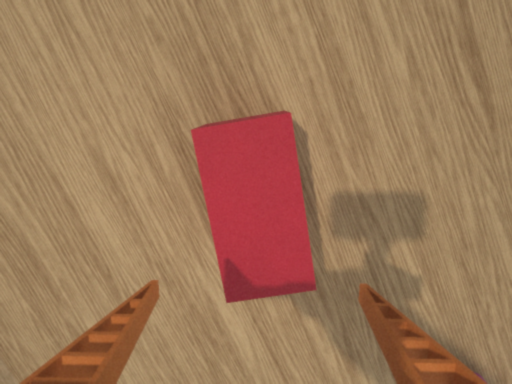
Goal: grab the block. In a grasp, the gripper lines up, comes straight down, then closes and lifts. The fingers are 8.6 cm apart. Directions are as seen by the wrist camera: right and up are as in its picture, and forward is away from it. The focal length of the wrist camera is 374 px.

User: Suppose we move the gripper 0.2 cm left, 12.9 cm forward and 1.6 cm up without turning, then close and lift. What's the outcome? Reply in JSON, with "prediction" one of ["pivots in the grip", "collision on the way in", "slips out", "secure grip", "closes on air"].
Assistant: {"prediction": "secure grip"}

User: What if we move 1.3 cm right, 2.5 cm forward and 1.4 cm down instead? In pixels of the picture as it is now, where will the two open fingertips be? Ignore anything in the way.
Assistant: (198, 303) and (372, 306)

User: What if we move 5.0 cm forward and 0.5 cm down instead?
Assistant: (181, 274) and (334, 276)
